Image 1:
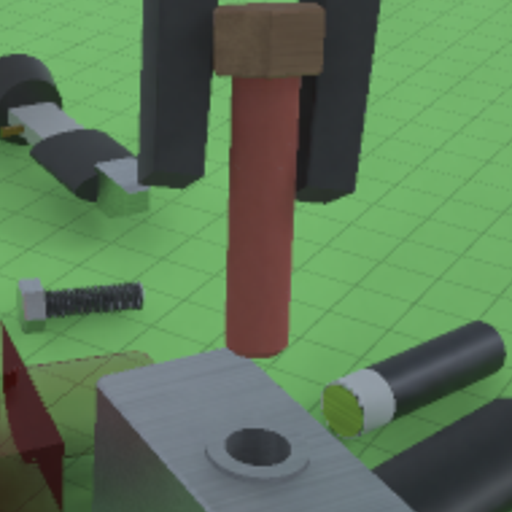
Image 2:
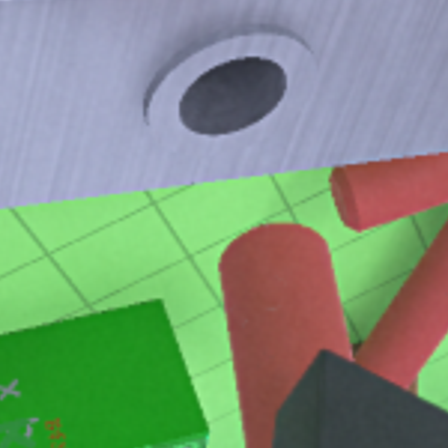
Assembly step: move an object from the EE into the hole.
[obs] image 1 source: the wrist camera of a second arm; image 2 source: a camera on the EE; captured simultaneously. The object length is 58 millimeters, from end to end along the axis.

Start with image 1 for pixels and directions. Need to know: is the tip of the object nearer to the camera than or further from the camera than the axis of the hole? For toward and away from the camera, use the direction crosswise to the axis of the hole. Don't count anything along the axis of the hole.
Further
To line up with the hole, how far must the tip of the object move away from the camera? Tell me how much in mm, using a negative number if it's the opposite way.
-1.2
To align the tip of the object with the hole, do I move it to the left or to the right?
Right
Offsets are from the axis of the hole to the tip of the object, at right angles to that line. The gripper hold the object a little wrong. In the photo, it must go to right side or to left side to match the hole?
Right side
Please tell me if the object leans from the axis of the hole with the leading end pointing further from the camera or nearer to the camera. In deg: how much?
13° nearer
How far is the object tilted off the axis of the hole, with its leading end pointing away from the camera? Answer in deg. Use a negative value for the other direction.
-13
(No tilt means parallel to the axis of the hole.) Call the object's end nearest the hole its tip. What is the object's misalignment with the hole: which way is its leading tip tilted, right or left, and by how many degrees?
Right, 4 degrees
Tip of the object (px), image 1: (256, 351)
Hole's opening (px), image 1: (257, 446)
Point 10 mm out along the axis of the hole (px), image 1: (263, 400)
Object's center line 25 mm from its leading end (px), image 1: (261, 210)
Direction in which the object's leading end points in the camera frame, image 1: [0.03, 0.93, 0.36]
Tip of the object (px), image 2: (272, 250)
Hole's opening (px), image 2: (233, 96)
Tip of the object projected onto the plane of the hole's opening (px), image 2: (211, 106)
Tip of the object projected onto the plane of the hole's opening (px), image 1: (246, 441)
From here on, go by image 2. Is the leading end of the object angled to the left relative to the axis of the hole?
No
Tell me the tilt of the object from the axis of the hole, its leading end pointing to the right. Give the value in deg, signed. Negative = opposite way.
10
